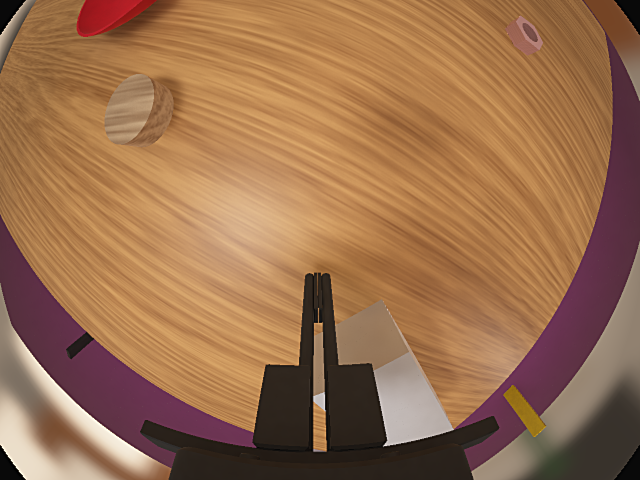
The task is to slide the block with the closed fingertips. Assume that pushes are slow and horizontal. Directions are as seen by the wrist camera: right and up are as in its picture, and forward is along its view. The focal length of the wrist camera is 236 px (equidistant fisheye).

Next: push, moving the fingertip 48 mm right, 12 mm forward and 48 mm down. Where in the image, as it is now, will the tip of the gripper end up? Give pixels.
(387, 341)

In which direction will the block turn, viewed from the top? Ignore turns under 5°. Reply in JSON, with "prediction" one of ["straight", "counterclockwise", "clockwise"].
{"prediction": "clockwise"}
